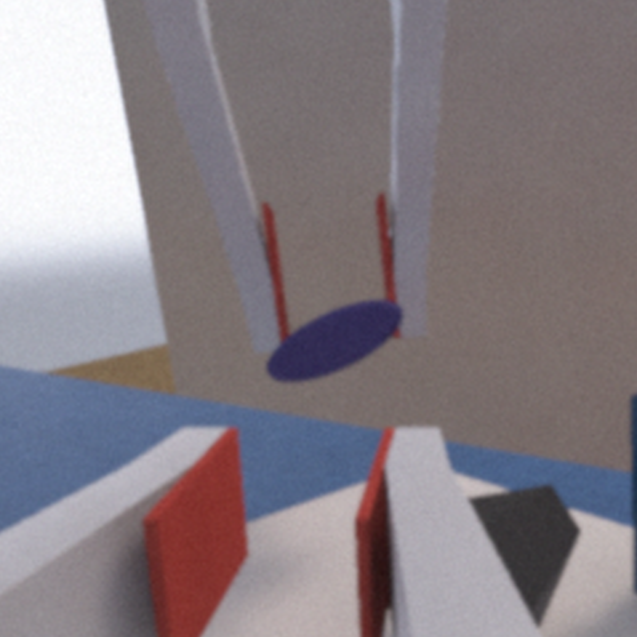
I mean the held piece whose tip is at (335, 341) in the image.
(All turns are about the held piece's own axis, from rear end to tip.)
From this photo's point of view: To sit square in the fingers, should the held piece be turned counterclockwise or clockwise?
clockwise
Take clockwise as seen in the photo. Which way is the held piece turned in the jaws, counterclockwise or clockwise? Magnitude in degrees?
counterclockwise, 20°
